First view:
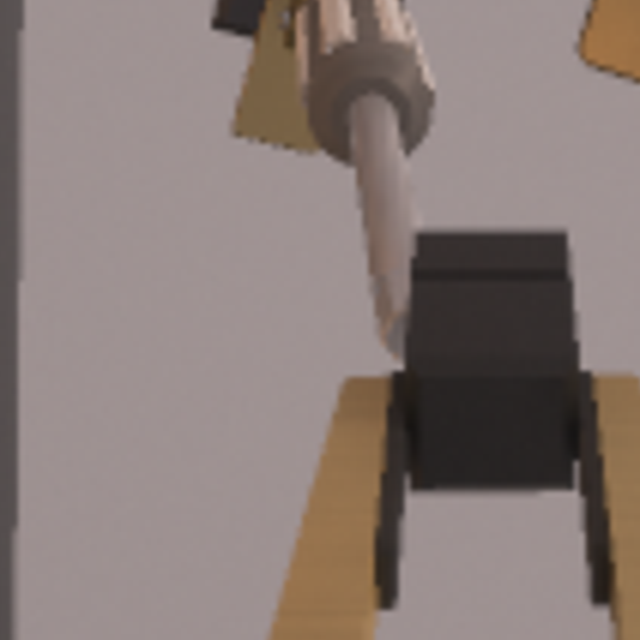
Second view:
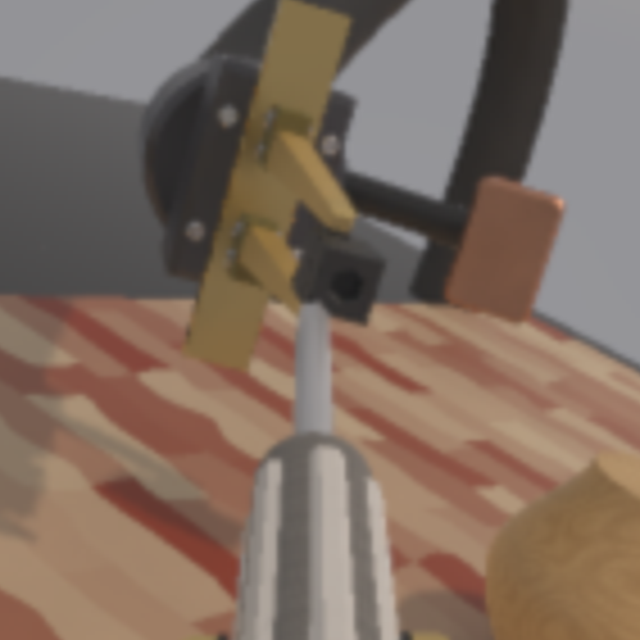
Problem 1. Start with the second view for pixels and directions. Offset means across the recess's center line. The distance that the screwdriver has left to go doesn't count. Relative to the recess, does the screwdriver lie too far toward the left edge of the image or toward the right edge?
It lies too far toward the left edge.
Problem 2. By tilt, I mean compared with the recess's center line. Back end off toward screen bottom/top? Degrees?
Toward screen bottom, 4°
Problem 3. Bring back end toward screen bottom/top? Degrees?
Toward screen top, 4°
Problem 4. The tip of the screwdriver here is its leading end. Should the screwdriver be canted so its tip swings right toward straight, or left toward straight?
Left
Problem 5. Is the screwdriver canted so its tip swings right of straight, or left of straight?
Right
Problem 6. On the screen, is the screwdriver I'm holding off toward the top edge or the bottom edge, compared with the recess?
bottom
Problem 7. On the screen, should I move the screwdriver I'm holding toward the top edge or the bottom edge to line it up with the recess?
top
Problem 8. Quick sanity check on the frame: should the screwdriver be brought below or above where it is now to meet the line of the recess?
Above
